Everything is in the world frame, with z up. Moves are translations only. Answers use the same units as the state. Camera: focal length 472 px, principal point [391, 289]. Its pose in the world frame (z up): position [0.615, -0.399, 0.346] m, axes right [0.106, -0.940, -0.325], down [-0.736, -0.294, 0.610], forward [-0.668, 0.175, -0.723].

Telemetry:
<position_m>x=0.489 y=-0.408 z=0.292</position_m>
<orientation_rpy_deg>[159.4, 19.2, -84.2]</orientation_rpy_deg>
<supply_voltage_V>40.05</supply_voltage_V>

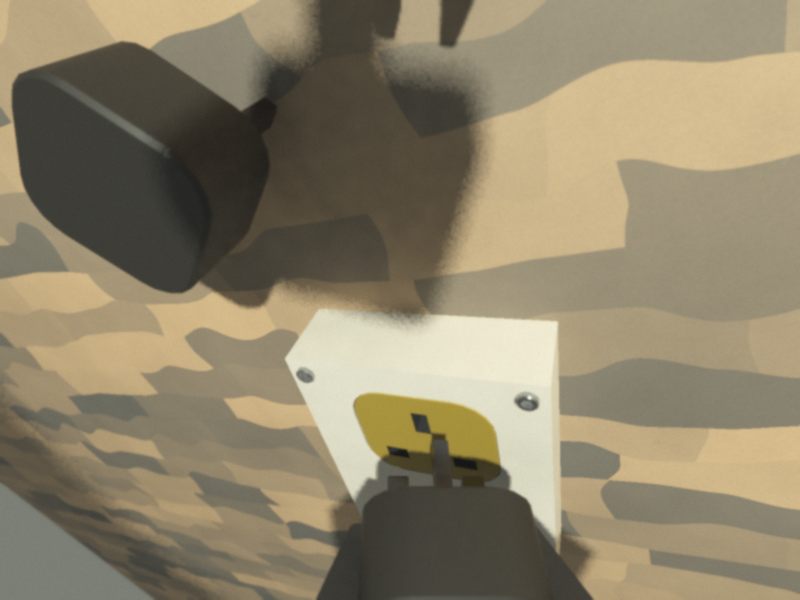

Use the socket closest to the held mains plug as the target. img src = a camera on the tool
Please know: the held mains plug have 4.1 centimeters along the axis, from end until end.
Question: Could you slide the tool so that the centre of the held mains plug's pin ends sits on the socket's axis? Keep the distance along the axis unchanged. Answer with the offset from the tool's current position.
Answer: x=-0.003 y=0.005 z=0.000

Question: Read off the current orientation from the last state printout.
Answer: [159.4, 19.2, -84.2]
